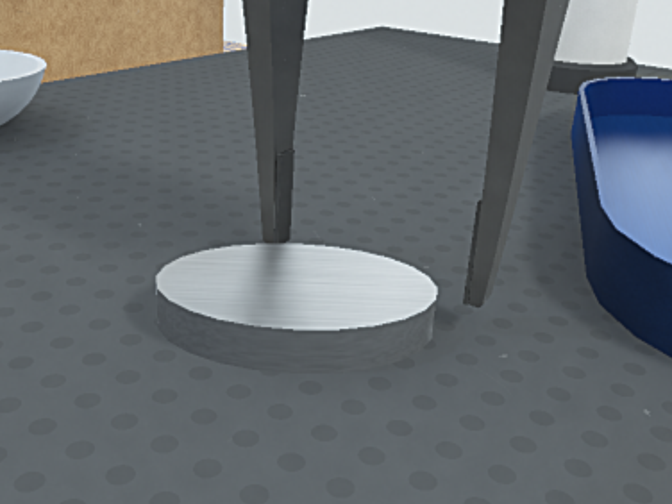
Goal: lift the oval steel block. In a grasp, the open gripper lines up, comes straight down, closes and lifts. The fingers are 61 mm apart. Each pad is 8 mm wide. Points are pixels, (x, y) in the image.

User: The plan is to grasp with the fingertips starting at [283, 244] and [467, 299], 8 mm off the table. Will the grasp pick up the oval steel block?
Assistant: No.
